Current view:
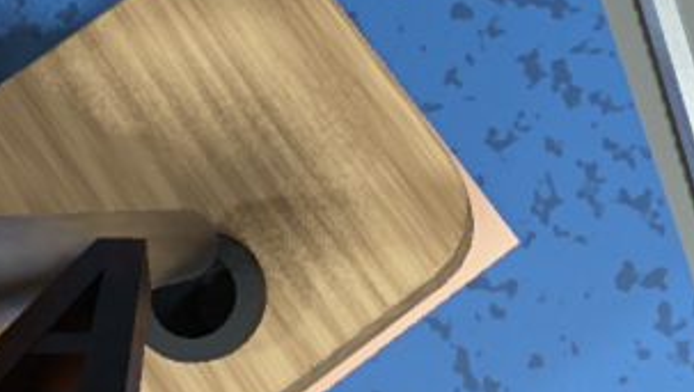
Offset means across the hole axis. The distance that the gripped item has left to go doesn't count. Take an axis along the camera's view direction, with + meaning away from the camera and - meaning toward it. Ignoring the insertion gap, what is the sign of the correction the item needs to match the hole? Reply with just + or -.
-

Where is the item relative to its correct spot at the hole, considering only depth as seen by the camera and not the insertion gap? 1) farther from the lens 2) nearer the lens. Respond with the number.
1

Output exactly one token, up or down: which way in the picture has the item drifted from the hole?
up

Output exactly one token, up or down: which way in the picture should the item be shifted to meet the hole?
down

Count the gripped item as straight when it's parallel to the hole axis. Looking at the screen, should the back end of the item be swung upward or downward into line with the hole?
upward

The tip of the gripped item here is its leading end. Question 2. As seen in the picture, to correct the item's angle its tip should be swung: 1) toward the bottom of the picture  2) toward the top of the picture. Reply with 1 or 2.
1
